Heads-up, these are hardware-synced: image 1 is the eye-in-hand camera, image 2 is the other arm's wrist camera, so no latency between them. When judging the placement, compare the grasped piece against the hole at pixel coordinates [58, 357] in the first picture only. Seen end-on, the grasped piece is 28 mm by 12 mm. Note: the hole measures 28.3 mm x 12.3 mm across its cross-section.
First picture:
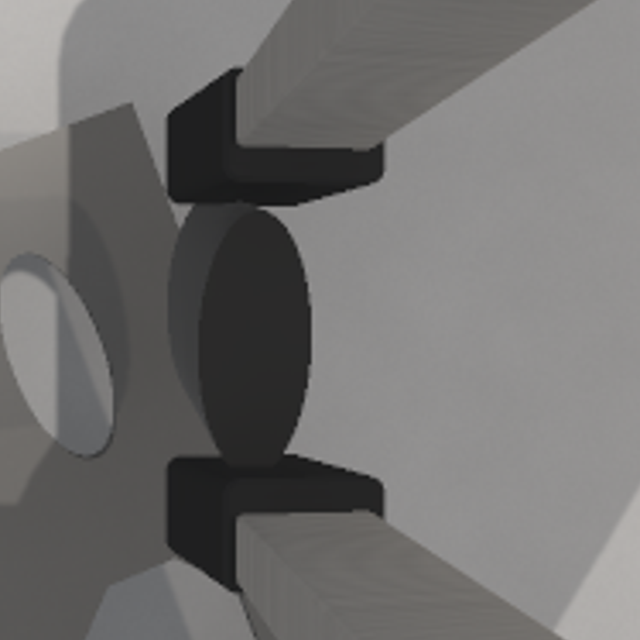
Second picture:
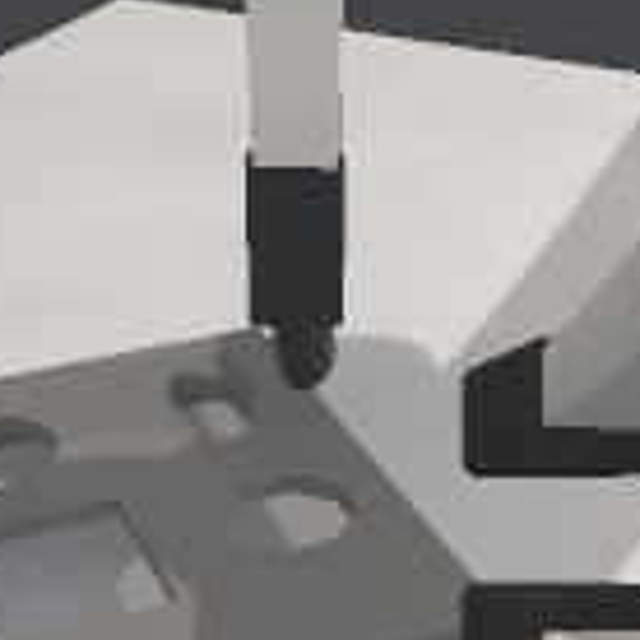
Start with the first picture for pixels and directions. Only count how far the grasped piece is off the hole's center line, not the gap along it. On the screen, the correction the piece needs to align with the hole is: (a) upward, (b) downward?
(b) downward
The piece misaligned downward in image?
No
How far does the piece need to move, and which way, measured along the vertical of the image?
7.2 mm toward the bottom
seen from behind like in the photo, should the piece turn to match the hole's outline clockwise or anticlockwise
anticlockwise
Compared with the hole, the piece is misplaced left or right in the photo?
Right
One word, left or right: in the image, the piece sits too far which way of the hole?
right
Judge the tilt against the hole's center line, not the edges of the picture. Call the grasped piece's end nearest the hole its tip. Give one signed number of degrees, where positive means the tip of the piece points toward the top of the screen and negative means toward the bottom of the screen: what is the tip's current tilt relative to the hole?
5
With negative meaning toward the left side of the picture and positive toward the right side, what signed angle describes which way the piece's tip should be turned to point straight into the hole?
-4°
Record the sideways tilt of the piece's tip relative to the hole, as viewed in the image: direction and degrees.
Right, 4°
